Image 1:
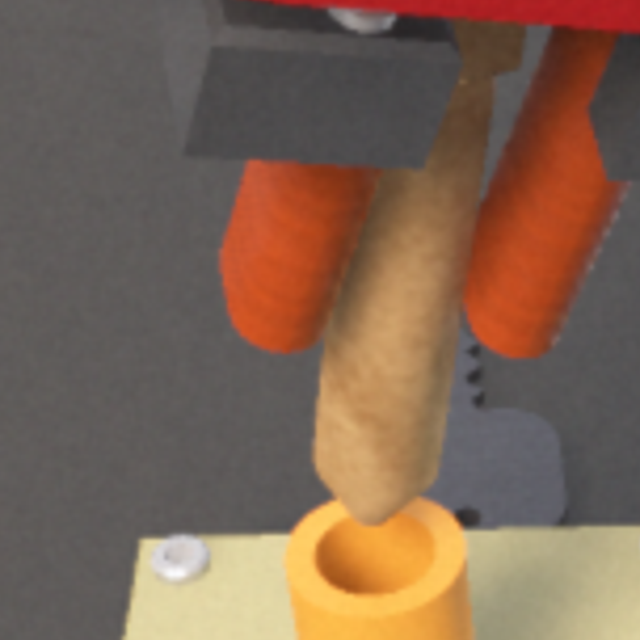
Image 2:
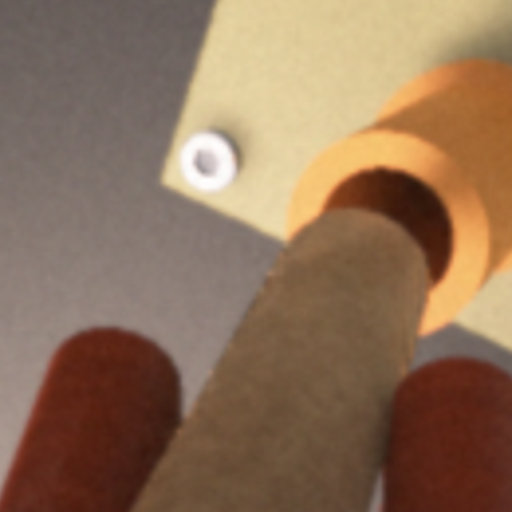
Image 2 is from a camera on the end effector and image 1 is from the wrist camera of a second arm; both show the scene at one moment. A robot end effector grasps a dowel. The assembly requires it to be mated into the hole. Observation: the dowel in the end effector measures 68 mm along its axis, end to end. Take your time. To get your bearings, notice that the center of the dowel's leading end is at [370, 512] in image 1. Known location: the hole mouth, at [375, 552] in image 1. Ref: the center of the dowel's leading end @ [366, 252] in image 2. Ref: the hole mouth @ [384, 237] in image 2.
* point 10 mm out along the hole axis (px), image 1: [365, 479]
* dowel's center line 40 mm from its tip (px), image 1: [410, 192]
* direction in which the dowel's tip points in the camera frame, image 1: [-0.18, 0.67, 0.72]
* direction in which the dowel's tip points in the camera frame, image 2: [0.18, -0.43, 0.89]
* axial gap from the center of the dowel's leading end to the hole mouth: 6 mm
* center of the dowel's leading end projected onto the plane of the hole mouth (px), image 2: [385, 236]
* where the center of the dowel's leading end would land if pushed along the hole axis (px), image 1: [375, 552]
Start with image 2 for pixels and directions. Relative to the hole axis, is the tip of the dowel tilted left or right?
left
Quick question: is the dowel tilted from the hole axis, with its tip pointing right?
no
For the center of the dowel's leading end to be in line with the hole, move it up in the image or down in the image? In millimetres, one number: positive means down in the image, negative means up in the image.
0
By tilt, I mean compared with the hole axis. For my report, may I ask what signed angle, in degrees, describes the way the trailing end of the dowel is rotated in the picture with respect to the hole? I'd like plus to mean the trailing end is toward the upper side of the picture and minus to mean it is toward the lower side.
-5°
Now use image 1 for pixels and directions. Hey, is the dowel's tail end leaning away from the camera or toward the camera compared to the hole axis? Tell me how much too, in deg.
toward, 3°
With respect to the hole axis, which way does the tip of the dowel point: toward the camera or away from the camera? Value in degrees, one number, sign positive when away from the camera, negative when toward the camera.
3
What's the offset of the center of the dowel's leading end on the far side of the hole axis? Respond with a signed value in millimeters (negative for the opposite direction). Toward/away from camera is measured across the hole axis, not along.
0
